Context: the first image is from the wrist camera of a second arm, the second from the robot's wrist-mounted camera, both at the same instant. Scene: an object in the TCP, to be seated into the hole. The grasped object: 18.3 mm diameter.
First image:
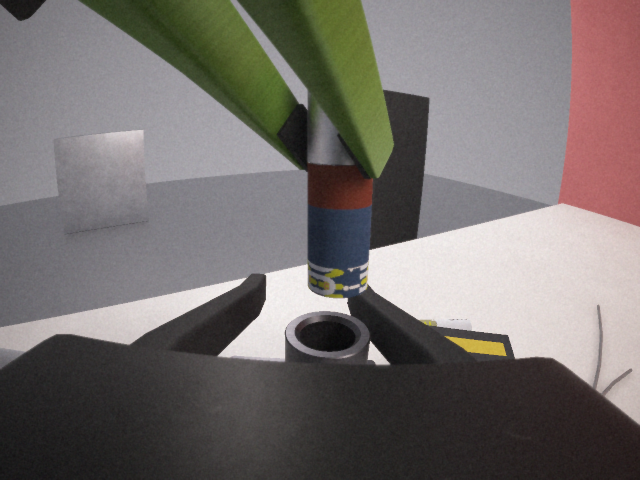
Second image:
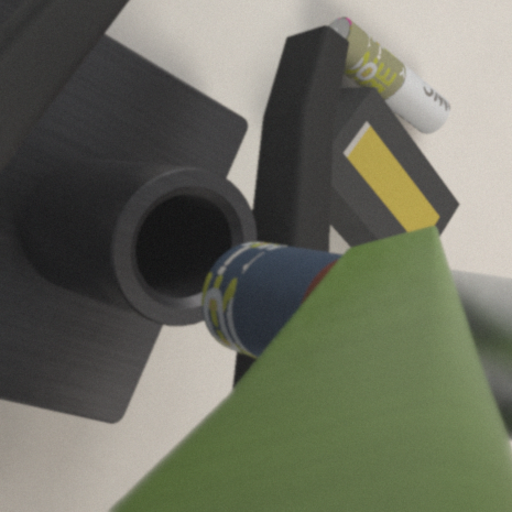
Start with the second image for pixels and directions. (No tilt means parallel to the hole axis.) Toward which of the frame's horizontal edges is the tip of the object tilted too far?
Toward the bottom edge
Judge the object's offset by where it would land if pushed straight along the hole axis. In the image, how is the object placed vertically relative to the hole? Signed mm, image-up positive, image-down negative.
-5.7 mm
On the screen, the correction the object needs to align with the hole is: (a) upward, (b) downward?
(a) upward
